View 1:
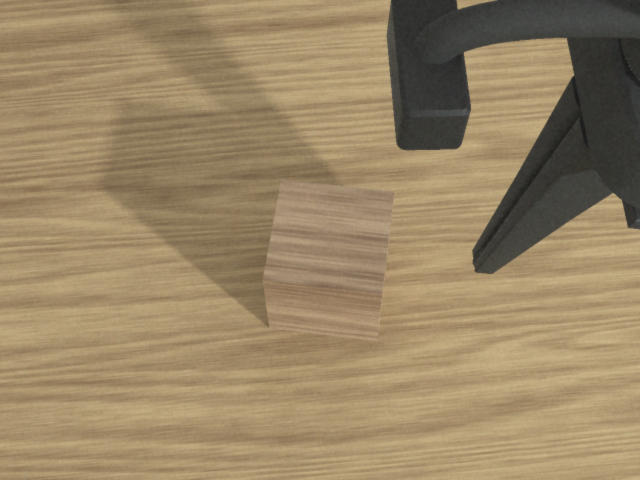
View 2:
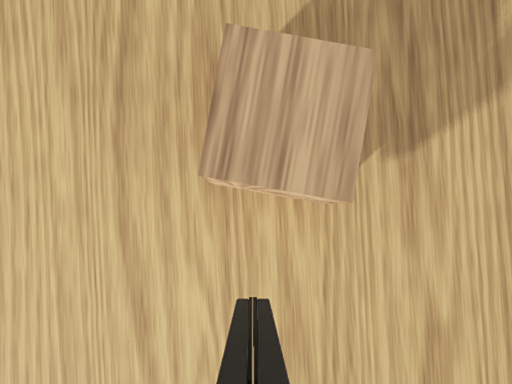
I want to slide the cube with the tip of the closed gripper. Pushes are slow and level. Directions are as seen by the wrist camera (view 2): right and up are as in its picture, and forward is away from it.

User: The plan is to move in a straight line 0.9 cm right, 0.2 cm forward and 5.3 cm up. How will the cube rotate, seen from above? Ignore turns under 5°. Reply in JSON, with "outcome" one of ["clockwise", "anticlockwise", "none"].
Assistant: {"outcome": "none"}

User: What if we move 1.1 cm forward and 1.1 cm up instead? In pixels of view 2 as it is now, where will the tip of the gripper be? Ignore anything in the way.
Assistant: (253, 272)

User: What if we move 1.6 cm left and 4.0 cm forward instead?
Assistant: (221, 281)
